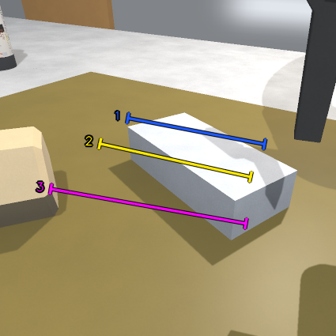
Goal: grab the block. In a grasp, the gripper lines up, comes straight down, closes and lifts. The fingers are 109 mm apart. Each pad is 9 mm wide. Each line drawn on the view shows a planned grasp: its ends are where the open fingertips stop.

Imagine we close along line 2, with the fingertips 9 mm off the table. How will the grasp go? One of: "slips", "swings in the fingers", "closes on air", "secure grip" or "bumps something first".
bumps something first
